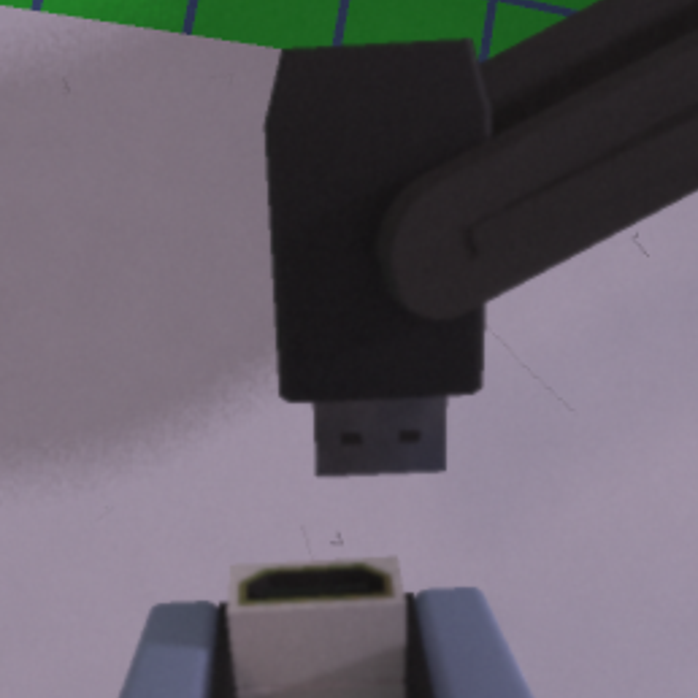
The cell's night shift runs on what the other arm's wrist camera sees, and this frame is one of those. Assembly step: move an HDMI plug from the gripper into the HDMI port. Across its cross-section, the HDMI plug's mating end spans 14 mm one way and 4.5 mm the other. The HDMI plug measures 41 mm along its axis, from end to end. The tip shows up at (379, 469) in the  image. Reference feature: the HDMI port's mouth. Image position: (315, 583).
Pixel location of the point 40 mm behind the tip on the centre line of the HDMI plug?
(374, 54)
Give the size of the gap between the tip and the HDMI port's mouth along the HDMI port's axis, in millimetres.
6.8 mm
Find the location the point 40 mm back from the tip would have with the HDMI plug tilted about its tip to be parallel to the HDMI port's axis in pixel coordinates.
(377, 60)
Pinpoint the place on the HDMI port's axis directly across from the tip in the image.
(312, 528)
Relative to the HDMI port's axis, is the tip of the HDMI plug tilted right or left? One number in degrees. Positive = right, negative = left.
0
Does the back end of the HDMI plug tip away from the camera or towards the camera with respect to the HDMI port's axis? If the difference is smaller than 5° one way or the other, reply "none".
Away
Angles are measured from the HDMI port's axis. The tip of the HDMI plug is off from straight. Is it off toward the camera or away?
toward
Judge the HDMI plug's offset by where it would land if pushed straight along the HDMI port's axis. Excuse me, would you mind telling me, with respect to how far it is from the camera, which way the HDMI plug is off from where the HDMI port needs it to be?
Too far from the camera
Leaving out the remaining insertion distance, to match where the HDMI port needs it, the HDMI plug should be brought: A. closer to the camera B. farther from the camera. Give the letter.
A
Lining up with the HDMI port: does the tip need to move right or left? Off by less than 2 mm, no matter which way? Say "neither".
Left
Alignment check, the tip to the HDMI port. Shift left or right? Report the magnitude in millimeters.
Left, 7.2 mm
